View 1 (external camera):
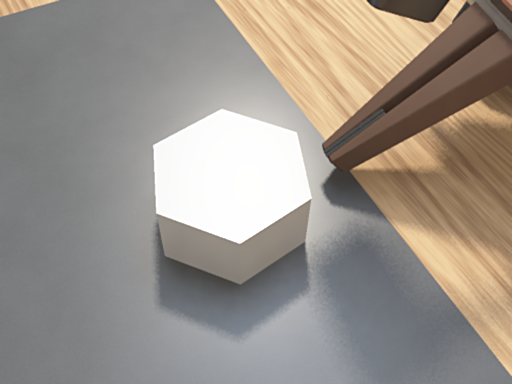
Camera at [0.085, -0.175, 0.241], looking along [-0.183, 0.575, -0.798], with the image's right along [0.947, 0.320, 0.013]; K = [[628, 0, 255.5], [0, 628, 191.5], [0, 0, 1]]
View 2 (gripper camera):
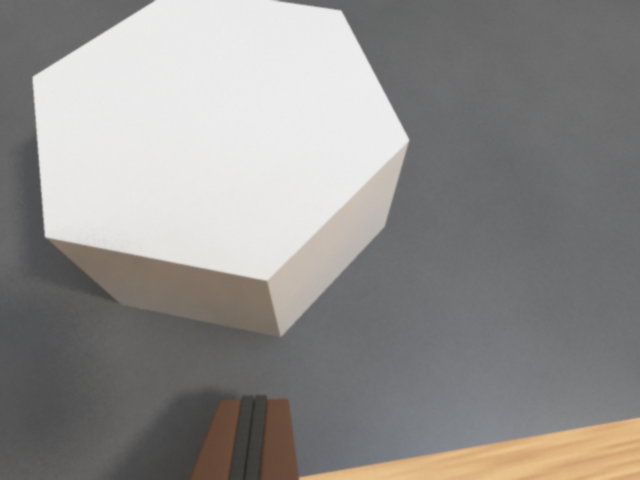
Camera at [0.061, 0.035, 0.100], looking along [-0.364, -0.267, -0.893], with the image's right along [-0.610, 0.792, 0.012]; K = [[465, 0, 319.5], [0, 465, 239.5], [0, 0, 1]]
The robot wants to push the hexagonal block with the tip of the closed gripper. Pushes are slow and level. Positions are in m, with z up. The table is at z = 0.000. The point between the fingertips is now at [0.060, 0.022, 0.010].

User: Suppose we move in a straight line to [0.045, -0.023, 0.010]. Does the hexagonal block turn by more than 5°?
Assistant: Yes

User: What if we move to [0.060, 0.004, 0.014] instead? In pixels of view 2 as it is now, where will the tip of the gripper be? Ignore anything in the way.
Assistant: [182, 358]

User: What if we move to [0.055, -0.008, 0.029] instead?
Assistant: [129, 267]
